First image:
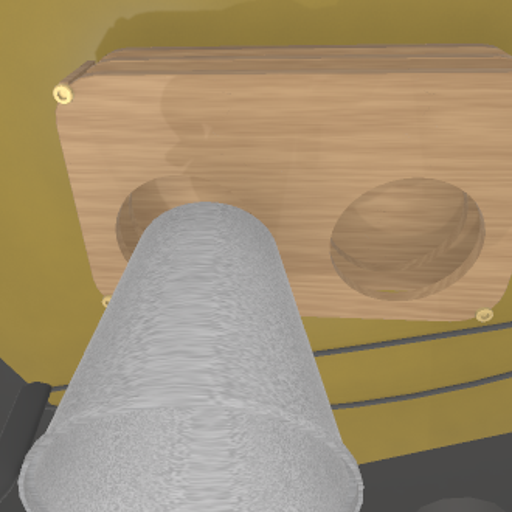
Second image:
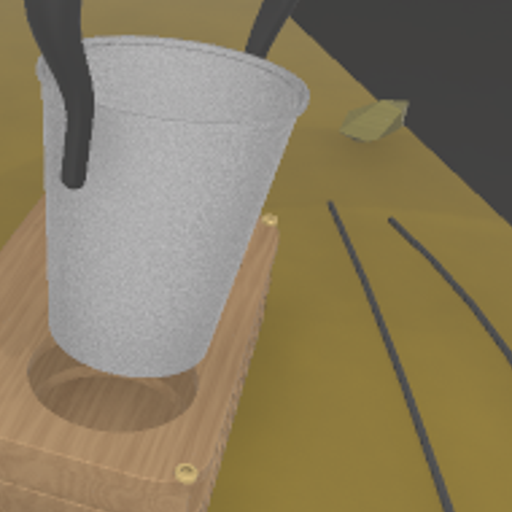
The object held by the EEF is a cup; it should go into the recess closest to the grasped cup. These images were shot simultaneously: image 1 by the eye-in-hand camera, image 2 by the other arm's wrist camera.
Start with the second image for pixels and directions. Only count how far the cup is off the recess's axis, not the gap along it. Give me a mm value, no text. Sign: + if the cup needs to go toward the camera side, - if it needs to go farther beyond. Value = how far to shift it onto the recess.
8.7
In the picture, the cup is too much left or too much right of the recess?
Too much right
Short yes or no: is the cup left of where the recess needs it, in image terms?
No
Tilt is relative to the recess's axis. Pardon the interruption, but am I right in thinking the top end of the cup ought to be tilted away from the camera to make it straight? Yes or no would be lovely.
No
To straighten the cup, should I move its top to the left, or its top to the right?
Top to the left
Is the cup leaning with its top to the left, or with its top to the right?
Top to the right
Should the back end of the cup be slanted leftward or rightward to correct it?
It should be slanted leftward.
